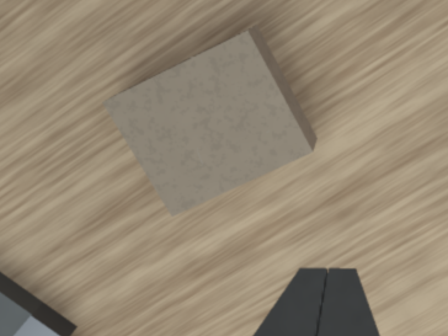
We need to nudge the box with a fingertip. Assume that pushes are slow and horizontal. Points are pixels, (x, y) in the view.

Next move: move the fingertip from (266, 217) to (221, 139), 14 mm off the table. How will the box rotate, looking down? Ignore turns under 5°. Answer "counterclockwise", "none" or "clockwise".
none
